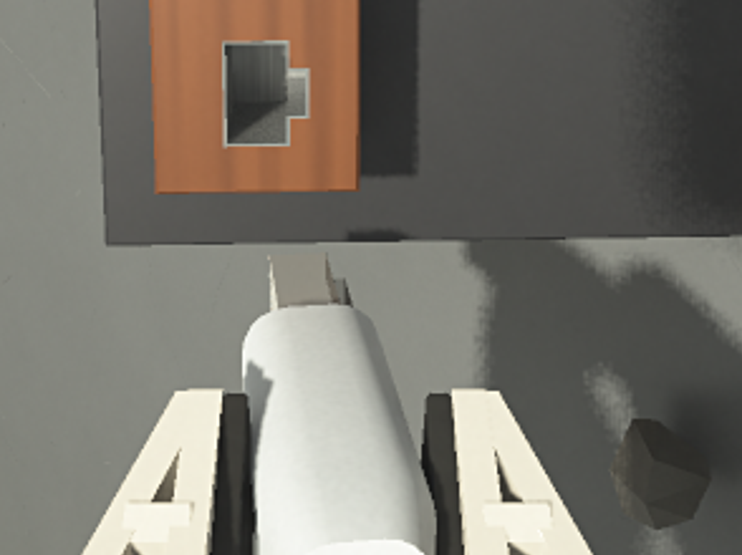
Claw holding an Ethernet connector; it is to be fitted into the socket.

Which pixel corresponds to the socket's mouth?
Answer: (256,94)
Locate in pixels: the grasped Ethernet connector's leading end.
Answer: (297,299)
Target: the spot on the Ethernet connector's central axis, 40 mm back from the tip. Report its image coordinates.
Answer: (340,511)
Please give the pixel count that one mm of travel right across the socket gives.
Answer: 8.7
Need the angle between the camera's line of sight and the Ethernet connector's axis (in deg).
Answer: 26°
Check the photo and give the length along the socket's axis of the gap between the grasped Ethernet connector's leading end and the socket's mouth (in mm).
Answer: 2 mm
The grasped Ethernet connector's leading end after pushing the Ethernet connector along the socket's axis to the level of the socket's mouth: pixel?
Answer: (297,290)
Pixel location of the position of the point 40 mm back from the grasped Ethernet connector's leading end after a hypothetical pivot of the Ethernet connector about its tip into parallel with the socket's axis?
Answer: (299,524)
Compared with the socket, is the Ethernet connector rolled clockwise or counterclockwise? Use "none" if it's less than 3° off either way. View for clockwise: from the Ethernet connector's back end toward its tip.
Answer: none
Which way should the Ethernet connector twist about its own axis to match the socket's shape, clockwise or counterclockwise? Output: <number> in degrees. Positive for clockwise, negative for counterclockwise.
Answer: 0
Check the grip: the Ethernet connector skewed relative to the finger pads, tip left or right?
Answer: left
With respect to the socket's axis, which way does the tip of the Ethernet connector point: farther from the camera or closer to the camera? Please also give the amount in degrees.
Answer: farther, 2°
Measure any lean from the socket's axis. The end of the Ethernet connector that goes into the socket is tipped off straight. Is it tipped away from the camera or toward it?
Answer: away
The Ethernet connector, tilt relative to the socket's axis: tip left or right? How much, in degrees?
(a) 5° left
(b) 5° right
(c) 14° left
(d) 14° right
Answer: a
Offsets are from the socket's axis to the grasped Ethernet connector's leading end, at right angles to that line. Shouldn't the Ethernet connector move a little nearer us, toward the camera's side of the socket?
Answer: Yes
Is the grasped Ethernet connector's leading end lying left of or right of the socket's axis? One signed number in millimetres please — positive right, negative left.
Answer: 6
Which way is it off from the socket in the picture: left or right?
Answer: Right
